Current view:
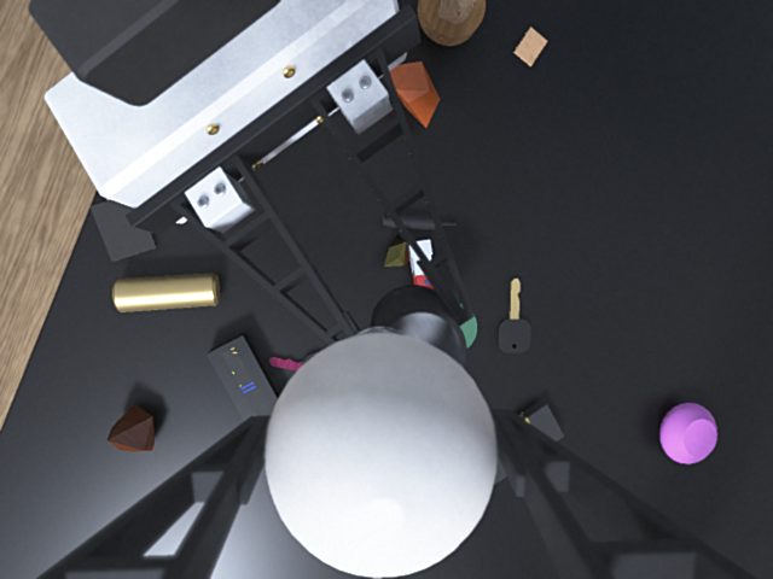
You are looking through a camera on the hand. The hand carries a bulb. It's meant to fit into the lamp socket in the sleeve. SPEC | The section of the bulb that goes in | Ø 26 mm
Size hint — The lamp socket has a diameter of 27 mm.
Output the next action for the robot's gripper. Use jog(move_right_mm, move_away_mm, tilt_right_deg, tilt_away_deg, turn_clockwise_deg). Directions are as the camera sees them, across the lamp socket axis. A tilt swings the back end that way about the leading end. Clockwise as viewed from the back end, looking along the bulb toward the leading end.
jog(13.8, -1.1, 0, 0, 0)
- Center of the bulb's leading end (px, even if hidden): (379, 362)
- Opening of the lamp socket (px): (420, 352)
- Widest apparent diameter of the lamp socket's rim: 81 px
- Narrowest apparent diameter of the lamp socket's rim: 77 px
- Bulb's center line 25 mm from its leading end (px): (380, 391)
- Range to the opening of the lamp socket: 16.4 cm
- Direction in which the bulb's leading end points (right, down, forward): [-0.02, -0.18, 0.98]
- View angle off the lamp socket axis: 18.6°
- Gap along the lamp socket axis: 0.2 mm
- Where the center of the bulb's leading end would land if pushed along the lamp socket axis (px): (379, 361)
